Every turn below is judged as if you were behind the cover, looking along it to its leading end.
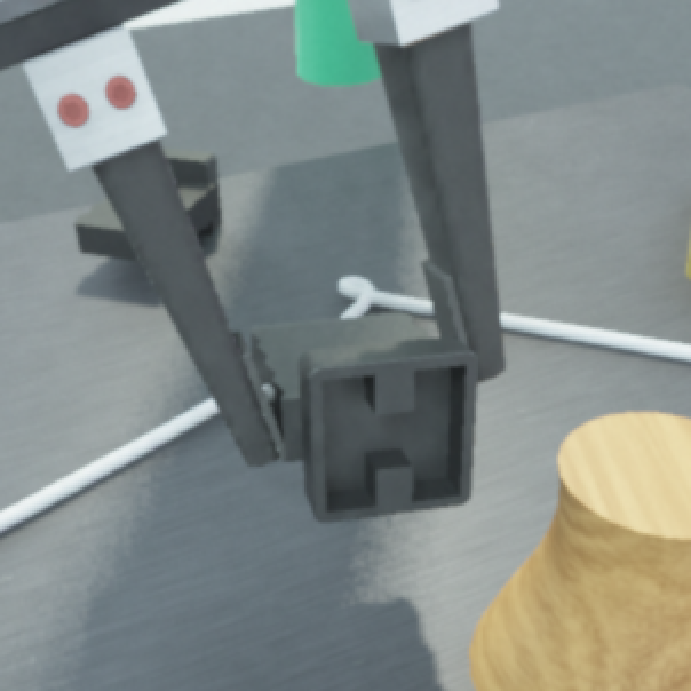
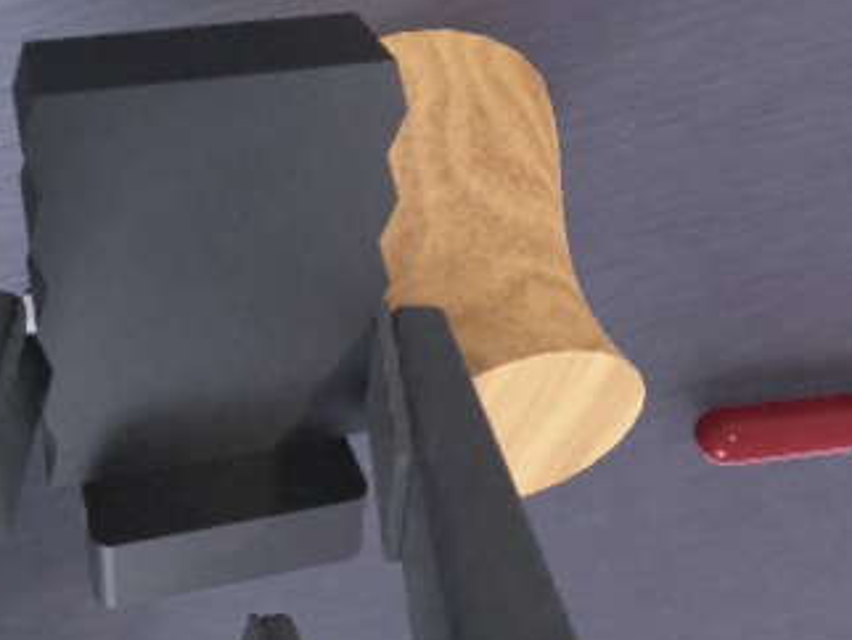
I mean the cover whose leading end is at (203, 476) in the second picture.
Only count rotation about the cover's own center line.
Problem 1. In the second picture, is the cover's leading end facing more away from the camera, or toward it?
away
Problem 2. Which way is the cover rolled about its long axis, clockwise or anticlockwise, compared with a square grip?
anticlockwise
